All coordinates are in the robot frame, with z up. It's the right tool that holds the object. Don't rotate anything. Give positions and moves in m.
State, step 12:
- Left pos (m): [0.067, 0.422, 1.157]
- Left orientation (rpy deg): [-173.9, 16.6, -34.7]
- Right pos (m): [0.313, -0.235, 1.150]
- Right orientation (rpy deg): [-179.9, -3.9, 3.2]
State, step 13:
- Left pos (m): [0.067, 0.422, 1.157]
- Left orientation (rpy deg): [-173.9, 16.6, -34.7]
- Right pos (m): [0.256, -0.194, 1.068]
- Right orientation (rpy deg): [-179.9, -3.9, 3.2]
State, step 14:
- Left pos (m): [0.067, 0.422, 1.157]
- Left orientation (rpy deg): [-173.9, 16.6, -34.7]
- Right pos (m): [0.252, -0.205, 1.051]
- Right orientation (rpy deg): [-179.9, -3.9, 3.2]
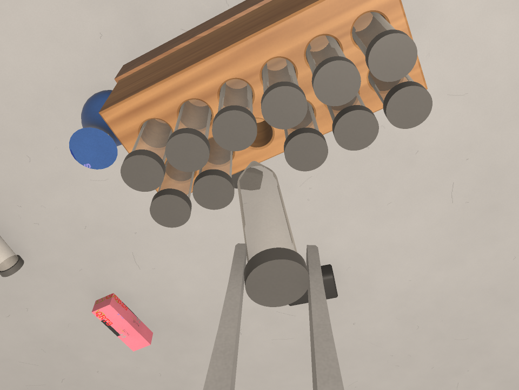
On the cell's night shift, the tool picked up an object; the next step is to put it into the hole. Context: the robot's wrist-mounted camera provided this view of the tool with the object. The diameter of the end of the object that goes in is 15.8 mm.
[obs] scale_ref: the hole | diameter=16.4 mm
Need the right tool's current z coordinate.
1.051 m
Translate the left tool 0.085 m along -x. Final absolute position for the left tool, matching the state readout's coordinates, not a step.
[-0.018, 0.422, 1.157]
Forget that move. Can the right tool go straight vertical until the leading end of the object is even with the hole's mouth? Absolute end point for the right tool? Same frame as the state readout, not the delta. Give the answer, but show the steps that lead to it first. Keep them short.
Now at [0.252, -0.205, 1.051]
Move by [0.000, 0.000, -0.049]
x: 0.252 + 0.000 = 0.252
y: -0.205 + 0.000 = -0.205
z: 1.051 - 0.049 = 1.002
Answer: [0.252, -0.205, 1.002]
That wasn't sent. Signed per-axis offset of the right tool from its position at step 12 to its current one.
[-0.061, 0.030, -0.099]
